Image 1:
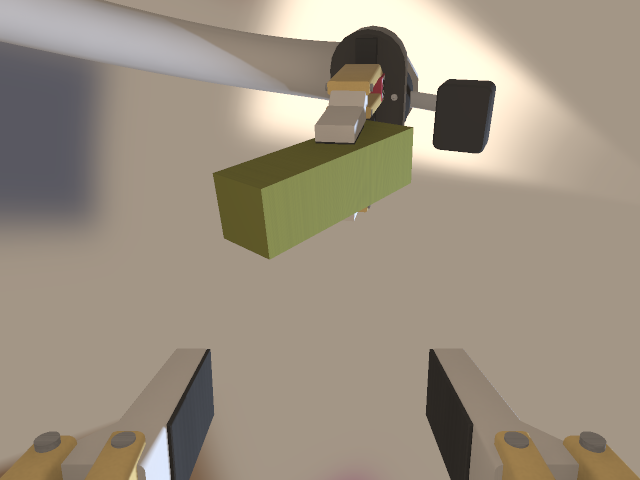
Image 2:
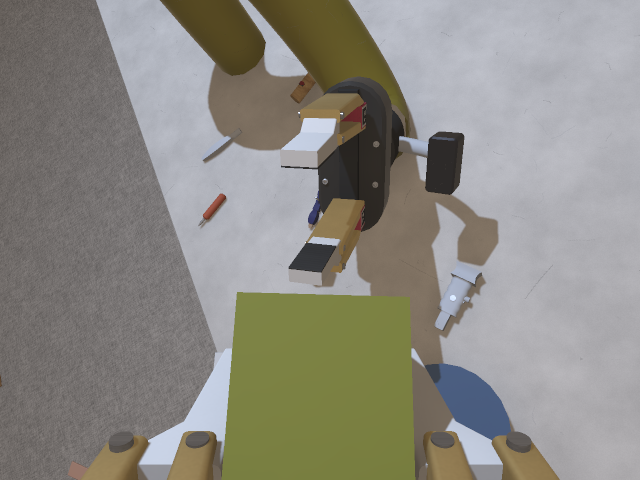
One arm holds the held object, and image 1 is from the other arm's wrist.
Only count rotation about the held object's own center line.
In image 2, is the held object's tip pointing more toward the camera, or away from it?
away
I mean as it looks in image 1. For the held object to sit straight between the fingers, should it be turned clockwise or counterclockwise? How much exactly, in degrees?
clockwise, 2°
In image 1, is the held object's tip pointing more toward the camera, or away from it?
toward
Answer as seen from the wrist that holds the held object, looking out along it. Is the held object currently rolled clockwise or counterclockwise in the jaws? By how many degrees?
clockwise, 2°
